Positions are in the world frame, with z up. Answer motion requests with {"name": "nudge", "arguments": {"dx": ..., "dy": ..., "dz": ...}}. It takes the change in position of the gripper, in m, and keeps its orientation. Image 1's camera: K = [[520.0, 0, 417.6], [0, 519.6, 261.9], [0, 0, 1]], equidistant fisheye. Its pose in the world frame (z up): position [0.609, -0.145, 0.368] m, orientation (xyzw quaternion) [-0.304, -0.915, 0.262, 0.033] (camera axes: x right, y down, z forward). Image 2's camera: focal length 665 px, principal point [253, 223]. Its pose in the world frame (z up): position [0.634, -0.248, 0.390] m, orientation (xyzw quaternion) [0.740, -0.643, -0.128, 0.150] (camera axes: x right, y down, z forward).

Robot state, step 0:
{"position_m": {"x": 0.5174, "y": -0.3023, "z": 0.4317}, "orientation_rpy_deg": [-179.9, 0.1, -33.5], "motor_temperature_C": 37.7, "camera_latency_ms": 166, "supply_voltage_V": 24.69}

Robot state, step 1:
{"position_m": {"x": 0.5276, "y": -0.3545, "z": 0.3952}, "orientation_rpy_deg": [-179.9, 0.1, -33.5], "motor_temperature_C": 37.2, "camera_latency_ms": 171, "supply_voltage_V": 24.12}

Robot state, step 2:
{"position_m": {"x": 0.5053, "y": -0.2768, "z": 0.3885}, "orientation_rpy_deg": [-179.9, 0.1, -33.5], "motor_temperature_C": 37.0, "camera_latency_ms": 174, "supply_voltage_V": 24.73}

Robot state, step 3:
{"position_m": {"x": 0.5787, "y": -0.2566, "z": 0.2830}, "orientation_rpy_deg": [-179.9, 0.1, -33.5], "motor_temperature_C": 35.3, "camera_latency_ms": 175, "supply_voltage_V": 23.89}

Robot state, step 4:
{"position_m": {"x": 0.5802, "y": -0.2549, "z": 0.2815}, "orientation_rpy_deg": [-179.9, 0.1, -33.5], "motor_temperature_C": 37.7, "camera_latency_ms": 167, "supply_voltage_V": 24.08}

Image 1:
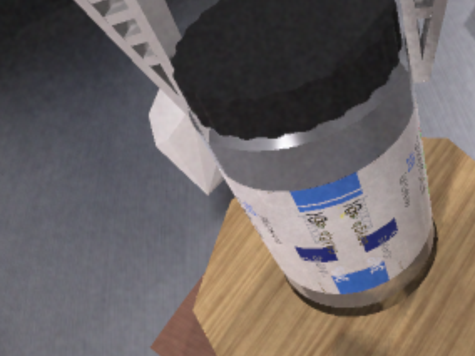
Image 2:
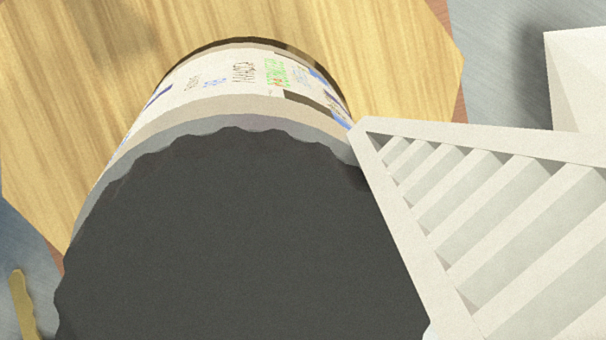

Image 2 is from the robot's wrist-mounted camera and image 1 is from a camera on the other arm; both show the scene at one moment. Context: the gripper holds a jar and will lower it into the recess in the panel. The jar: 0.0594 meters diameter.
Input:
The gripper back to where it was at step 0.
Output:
{"name": "nudge", "arguments": {"dx": -0.0628, "dy": -0.0474, "dz": 0.1502}}
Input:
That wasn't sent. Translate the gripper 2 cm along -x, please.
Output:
{"name": "nudge", "arguments": {"dx": -0.0200, "dy": 0.0000, "dz": 0.0000}}
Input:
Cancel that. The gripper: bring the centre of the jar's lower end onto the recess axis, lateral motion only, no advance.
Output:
{"name": "nudge", "arguments": {"dx": -0.0003, "dy": -0.0007, "dz": 0.0000}}
